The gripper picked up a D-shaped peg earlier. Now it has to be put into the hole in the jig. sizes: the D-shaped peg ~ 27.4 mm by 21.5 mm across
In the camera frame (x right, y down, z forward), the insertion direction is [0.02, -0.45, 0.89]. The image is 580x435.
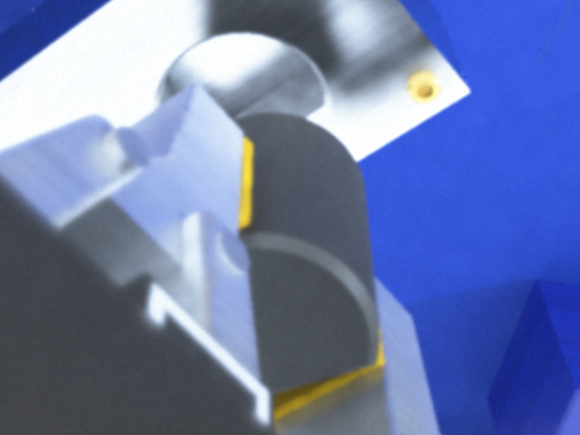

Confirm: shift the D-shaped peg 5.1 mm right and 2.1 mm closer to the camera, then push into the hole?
Not yet. That move goes the wrong way. Swing the D-shaped peg's rear end 3° right and 9° farther from the camera, pivoting on its leading end. Twist it 16° counterclockwise, as seen from its rear end. Move the D-shaped peg 5.1 mm left and 2.1 mm closer to the camera. Then push it straight in.
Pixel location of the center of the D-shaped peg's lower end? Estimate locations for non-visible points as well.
(274, 192)
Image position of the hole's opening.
(242, 111)
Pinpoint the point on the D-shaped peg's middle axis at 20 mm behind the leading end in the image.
(268, 264)
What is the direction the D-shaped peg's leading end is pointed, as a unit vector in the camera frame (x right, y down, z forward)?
[0.08, -0.30, 0.95]
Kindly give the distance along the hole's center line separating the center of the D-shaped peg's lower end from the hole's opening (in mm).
19.6
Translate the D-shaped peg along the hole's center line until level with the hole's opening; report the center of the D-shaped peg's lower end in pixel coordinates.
(272, 122)
